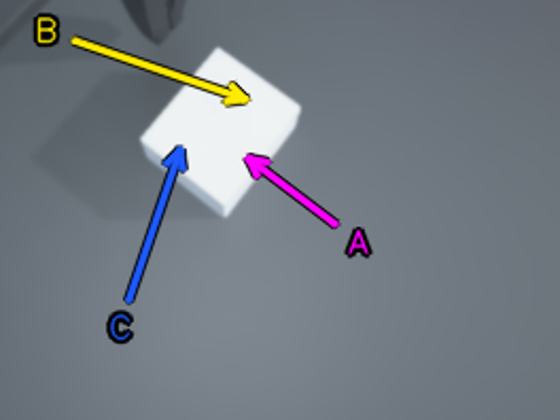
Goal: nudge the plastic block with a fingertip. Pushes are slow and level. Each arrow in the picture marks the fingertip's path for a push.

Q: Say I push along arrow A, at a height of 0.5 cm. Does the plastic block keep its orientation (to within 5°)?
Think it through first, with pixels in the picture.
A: The push goes from (335, 224) to (248, 158).
In the picture, it goes mostly left.
The center of mass is at (221, 132). Projected to the push's height, it's at (221, 137).
The push's line passes through the center of mass.
Pushing left, through the center of mass, slides it with almost no turn.
Answer: Yes
